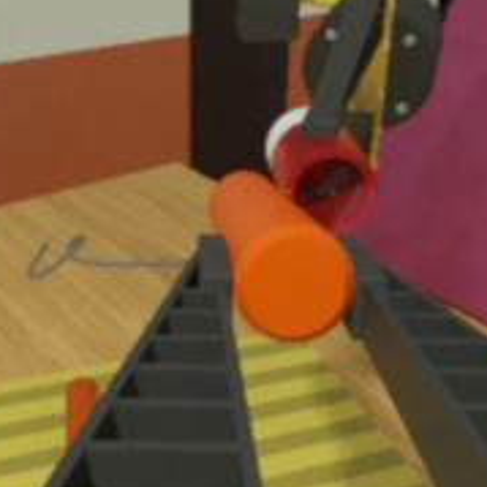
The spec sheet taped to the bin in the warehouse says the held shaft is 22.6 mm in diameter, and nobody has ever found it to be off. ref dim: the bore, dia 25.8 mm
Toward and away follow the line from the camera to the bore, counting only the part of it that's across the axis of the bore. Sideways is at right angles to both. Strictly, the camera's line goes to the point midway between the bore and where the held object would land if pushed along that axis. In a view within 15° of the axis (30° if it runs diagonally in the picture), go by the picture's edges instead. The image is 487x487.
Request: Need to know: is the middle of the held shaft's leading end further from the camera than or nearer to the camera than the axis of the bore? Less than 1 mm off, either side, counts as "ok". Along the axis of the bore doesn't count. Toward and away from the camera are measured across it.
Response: nearer
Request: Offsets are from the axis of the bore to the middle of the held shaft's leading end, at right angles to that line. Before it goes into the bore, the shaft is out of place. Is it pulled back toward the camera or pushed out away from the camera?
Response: Pulled back
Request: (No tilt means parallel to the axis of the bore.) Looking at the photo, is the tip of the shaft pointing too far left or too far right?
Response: It's pointing too far left.
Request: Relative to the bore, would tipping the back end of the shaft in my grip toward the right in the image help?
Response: No
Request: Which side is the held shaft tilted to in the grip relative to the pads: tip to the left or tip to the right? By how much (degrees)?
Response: 0°
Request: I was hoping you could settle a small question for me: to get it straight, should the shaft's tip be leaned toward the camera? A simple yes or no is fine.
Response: Yes
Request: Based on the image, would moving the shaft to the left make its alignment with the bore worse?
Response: Yes
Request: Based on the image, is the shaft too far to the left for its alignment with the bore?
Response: Yes
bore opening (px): (331, 193)
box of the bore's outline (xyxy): [293, 157, 369, 228]
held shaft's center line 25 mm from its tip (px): (250, 217)
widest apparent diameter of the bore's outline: 77 px
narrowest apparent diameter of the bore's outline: 69 px
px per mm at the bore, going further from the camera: 2.7
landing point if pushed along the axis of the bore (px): (240, 191)
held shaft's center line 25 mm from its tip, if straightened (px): (249, 236)
